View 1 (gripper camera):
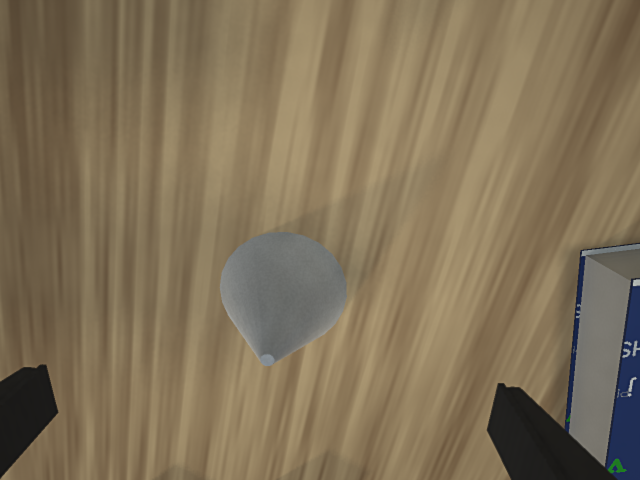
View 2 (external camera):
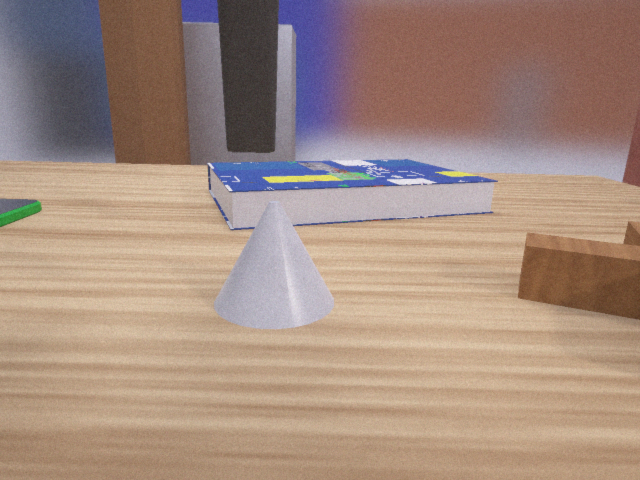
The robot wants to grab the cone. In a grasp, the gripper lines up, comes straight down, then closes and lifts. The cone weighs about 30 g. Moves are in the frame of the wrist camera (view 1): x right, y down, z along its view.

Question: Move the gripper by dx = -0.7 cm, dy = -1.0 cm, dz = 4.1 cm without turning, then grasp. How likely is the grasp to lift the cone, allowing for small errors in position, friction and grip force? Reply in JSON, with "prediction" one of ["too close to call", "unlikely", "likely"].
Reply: {"prediction": "too close to call"}
